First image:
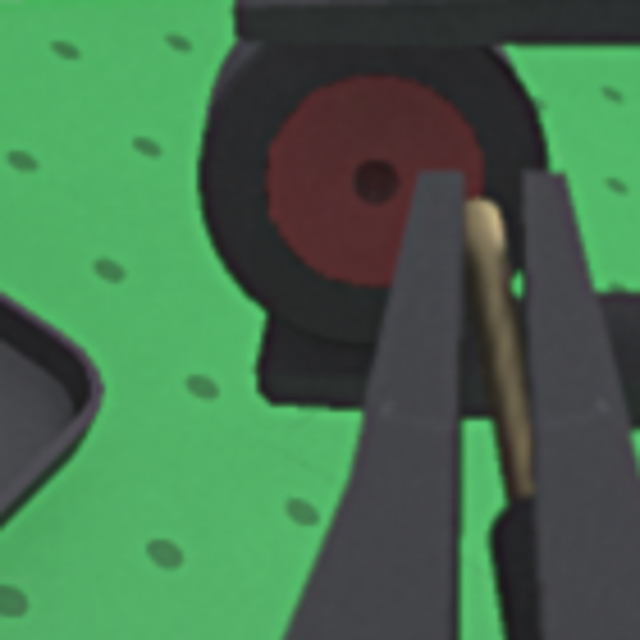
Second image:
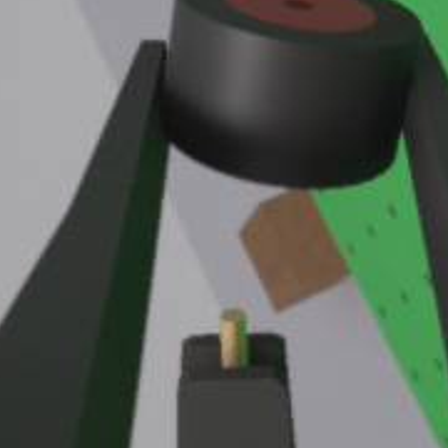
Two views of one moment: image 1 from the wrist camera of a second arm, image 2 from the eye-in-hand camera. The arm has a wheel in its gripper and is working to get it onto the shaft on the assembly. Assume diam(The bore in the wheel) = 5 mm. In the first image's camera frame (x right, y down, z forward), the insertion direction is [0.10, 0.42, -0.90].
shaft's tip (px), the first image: [476, 220]
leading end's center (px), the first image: [375, 182]
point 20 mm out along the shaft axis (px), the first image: [459, 135]
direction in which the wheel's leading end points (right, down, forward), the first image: [0.10, 0.25, -0.96]
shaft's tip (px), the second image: [233, 315]
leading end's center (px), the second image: [277, 137]
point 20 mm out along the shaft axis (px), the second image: [228, 200]
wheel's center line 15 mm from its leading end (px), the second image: [292, 47]
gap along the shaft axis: 26 mm
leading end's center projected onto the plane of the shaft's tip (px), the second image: [280, 286]
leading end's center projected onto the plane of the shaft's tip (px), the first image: [387, 297]
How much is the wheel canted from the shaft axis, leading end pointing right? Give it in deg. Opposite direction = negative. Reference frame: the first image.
1
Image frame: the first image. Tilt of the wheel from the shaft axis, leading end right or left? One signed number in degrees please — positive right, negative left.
1
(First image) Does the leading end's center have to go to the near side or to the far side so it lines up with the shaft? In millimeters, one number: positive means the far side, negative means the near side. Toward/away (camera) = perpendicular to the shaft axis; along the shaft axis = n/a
-7
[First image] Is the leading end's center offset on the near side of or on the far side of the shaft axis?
far side
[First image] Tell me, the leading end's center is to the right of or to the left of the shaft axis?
left
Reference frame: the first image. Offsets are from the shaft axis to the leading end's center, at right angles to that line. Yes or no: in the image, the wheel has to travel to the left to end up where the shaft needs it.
No
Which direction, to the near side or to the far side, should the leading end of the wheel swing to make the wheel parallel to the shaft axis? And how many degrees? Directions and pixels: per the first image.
10 degrees to the far side
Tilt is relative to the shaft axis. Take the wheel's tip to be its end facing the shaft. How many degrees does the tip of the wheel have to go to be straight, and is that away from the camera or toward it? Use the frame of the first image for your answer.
10°, away from the camera
